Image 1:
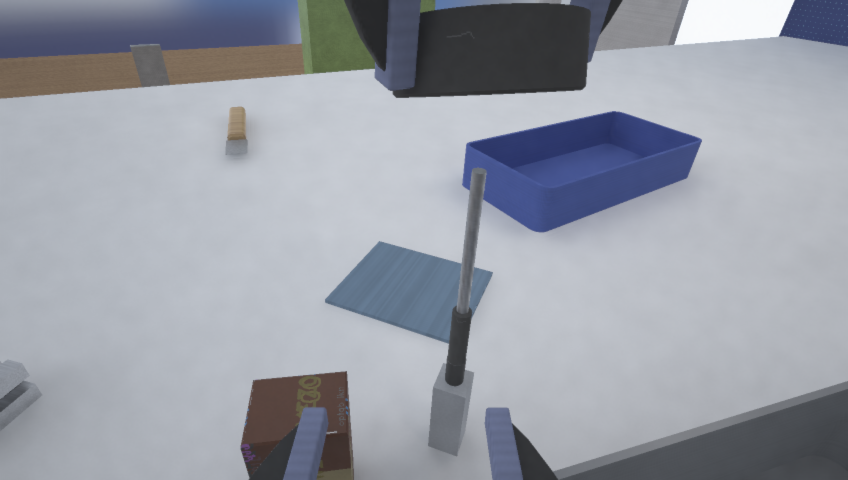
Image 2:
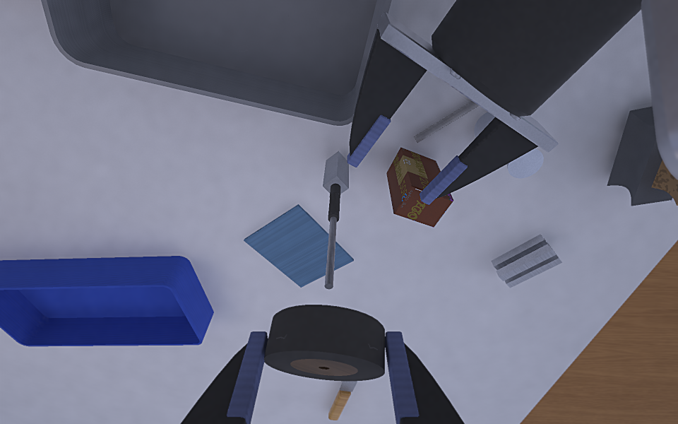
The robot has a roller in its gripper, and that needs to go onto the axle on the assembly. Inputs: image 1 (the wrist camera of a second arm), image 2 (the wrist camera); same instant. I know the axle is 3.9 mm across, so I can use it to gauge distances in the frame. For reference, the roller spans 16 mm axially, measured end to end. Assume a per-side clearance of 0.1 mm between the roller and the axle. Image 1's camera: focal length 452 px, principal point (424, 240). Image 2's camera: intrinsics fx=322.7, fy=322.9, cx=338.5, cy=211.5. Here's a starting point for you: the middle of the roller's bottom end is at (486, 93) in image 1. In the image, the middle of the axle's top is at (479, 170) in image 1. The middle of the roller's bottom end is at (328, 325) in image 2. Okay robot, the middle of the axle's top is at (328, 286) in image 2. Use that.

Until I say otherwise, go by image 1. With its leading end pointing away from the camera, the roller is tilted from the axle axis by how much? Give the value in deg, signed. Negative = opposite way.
-14
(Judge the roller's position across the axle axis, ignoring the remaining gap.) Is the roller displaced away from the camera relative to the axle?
No
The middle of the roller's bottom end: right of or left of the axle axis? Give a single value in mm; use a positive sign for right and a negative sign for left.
-0.5
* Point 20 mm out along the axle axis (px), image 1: (488, 95)
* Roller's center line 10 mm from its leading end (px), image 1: (486, 49)
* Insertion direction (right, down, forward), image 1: [-0.04, 0.84, 0.55]
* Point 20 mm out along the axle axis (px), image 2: (326, 325)
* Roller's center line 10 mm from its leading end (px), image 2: (325, 351)
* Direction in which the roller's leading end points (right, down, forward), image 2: [0.09, -0.79, 0.61]
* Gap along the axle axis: 20.5 mm
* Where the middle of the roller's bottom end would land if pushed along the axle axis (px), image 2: (330, 285)
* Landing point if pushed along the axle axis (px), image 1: (477, 171)
